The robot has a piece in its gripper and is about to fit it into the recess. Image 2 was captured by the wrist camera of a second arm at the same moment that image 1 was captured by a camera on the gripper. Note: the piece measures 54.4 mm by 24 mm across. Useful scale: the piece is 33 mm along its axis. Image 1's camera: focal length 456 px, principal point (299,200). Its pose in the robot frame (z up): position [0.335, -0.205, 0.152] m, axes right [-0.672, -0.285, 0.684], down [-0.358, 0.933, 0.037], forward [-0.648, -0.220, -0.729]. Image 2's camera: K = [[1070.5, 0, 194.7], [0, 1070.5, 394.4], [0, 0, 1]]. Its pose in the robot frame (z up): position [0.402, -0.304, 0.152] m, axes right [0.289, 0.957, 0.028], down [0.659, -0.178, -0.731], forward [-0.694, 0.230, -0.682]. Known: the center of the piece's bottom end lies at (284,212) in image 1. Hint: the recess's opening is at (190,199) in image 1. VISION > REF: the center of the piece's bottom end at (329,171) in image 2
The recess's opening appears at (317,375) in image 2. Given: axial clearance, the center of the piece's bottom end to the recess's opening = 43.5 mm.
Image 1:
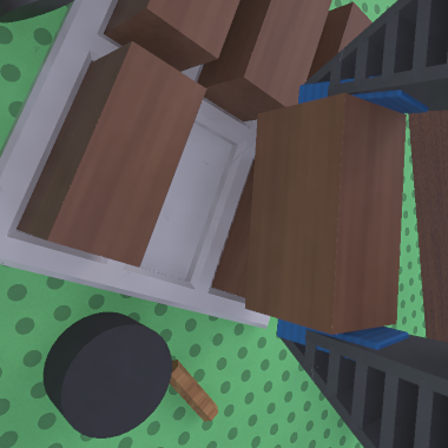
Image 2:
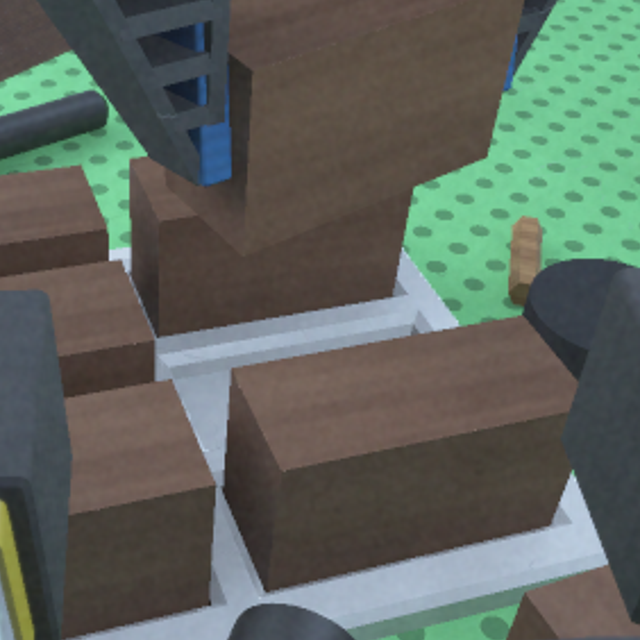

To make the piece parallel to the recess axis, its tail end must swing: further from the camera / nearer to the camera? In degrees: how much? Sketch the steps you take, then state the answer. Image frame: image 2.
If it were straight, the piece would be seen about 59° from end-on
It's seen about 57° from end-on
Its tail end leans 59 - 57 = 2° nearer to the camera, so its leading end points further from the camera
Answer: 2° further

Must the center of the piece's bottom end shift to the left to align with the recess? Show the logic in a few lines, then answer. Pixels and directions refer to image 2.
Leading end at (329,171), recess at (317,375)
Gap along the axis ≈ 43.5 mm
Pushed straight in, it lands at (305,354)
Its miss has a component of 14.5 px to the left
Scale that way ≈ 4.9 px/mm
Offset = 14.5 / 4.9 = 3.0 mm
Answer: no

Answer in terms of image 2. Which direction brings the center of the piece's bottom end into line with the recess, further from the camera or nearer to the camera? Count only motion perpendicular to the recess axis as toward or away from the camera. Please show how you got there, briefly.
Image 2: leading end at (329,171), recess at (317,375)
Image 1: leading end at (284,212), recess at (190,199)
Let g be the gap along the axis, d the offset away from image 2's camera, and s the offset to the right in image 2
s ≈ -3.0 mm
In image 2 it looks 36.7 mm out along the axis: 0.75 g + 0.66 d + 0.01 s = 36.7
In image 1 it looks 2.1 mm across the axis (down is positive): 0.7 d + 0.72 s = 2.1
Solving: g = 43.6 mm, d = 6.1 mm
Answer: nearer

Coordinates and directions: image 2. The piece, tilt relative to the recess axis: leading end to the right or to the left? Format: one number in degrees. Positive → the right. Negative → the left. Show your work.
Leading end at (329,171)
30 mm back along its center line: (347,11)
If it were straight, that would be at (350,8)
The difference has a component of 2.2 px to the left
At about 6.28 px/mm, that's 2.2 / 6.28 = 0.4 mm
Its tail end leans asin(0.4 / 30) = 1° that way, so its leading end points to the right
Answer: +1

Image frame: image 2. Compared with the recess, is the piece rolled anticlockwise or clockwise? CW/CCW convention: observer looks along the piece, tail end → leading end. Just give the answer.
anticlockwise

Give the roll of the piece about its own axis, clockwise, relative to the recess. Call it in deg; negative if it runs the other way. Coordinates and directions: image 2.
-16
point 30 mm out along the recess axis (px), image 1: (240,202)
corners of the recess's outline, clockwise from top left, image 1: (187,113), (241,144), (193,283), (130,264)
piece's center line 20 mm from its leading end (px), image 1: (333,214)
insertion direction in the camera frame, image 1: [-0.68, -0.04, 0.73]
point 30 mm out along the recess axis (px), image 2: (334,254)
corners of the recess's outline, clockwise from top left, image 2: (169,359), (414,316), (468,391), (205,443)
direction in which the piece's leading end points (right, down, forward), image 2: [-0.01, 0.70, 0.71]
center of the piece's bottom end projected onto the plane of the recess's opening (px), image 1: (205,206)
